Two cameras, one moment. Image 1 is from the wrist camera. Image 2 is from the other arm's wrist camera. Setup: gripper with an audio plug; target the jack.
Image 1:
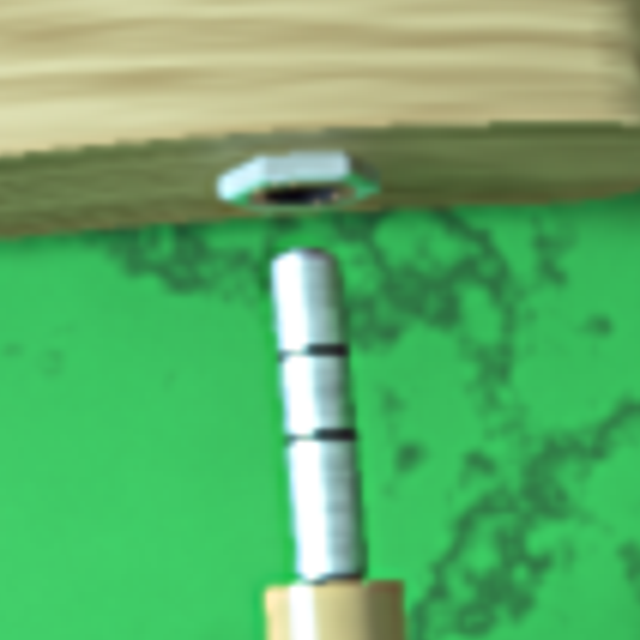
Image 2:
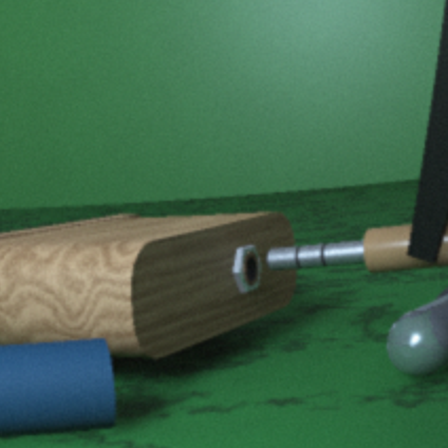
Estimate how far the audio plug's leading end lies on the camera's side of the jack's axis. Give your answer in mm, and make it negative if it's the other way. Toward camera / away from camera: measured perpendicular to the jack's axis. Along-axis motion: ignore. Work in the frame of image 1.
3
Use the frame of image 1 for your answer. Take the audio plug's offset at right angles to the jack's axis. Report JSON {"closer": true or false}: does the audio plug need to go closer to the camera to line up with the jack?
{"closer": false}
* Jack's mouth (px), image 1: [302, 195]
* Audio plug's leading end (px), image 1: [304, 254]
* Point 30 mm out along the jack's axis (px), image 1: [328, 517]
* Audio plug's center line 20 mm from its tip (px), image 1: [324, 473]
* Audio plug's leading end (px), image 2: [270, 259]
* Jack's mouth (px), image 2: [251, 268]
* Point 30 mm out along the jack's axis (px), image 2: [351, 264]
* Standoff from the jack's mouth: 6 mm
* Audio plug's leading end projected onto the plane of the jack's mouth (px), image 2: [250, 260]
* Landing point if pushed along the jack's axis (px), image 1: [298, 188]
